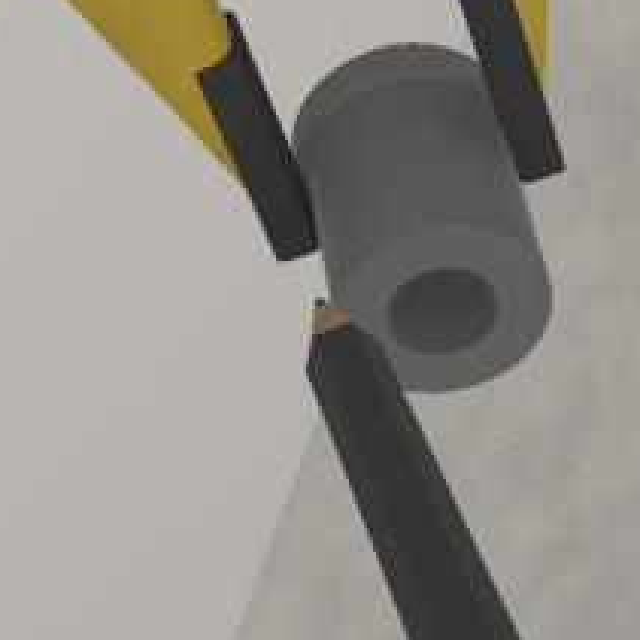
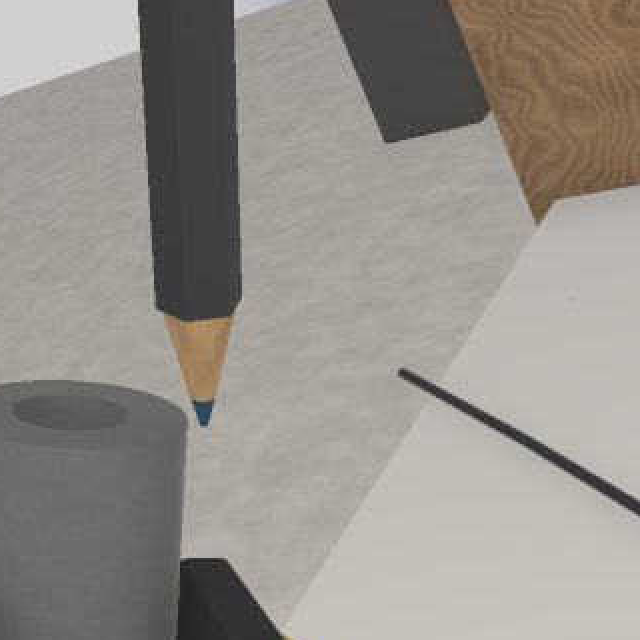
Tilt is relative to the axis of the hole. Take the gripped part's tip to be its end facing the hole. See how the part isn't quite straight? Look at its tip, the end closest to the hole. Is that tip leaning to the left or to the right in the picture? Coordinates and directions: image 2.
Right

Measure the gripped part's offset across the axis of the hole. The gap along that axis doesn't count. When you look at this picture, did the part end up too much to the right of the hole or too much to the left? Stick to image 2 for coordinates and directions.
right

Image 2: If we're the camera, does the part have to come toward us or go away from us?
away from us

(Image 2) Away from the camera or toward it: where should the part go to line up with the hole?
Away from it

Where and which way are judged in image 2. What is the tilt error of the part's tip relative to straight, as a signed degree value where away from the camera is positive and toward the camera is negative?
+14°

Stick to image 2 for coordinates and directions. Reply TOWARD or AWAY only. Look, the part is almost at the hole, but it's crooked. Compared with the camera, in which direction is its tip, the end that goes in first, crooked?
AWAY

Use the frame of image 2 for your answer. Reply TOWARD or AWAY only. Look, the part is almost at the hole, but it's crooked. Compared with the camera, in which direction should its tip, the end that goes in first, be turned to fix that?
TOWARD
